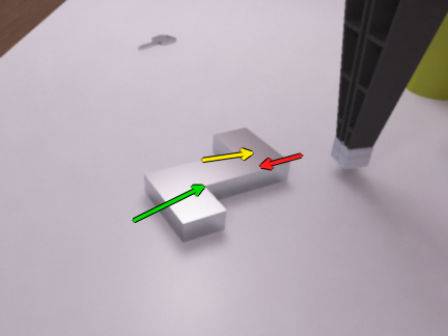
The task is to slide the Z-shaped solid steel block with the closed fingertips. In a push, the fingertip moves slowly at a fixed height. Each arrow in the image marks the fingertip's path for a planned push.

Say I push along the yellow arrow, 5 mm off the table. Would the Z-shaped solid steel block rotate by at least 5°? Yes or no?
Yes
